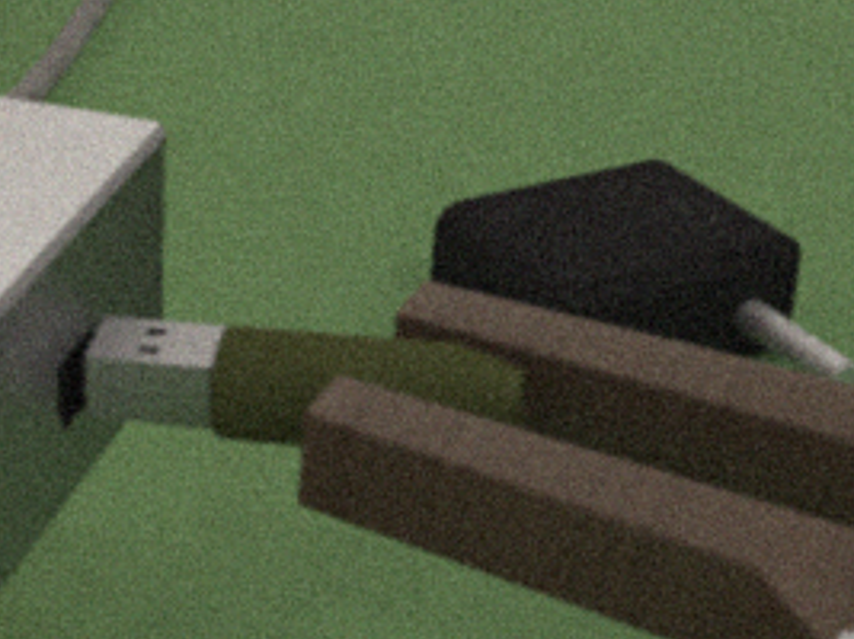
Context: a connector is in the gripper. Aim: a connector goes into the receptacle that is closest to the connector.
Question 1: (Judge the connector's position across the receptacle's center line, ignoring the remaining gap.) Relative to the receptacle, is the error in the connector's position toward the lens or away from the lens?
Away from the lens

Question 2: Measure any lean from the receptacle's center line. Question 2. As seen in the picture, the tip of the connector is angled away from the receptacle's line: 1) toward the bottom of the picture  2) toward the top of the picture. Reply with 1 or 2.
1

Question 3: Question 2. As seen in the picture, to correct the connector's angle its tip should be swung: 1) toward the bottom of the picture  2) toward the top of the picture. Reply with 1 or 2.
2

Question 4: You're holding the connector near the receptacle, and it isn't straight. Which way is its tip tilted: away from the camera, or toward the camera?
toward

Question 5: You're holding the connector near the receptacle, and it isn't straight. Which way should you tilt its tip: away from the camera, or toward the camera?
away

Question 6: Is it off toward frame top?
Yes

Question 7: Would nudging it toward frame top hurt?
Yes
